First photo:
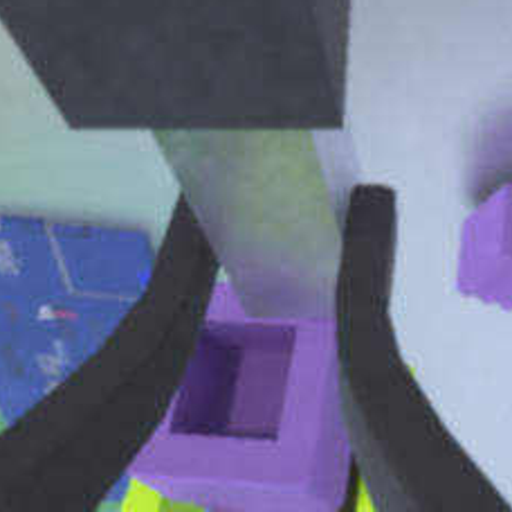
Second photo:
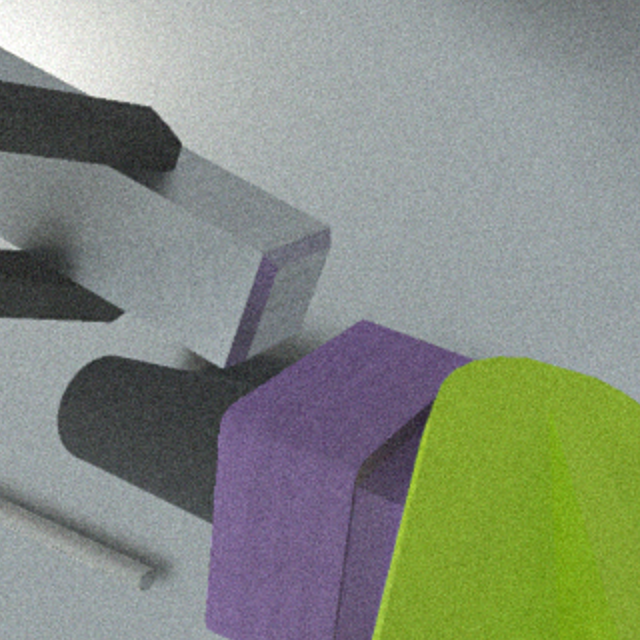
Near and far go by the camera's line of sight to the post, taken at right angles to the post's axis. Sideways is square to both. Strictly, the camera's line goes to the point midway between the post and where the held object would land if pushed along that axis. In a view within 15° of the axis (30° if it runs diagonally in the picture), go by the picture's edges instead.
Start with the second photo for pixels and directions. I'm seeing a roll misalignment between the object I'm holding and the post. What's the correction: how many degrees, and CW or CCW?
6° CW
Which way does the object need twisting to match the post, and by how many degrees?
Clockwise, 6°
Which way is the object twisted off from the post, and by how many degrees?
Counterclockwise, 6°
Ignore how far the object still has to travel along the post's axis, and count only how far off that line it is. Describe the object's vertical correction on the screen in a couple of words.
Move it up
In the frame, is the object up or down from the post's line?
It's down from the line in the frame.
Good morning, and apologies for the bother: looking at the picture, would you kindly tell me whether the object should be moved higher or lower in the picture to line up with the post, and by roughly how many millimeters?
Higher, by 13.4 mm
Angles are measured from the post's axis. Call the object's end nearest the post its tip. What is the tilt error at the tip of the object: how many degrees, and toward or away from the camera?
8° away from the camera
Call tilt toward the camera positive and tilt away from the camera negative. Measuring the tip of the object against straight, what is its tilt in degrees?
-8°
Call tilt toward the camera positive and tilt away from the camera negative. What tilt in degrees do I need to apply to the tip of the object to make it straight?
+8°
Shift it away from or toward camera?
Away
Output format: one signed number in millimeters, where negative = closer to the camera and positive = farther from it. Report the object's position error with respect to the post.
-3.8
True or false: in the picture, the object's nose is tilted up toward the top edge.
False
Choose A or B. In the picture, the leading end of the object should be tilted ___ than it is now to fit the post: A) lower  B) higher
B
